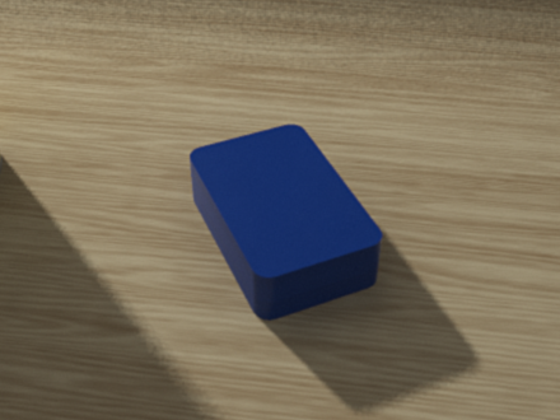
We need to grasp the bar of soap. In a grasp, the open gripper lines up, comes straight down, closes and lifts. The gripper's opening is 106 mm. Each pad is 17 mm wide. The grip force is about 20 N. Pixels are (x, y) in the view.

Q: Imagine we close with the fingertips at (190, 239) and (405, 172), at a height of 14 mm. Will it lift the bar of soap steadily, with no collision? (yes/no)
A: yes
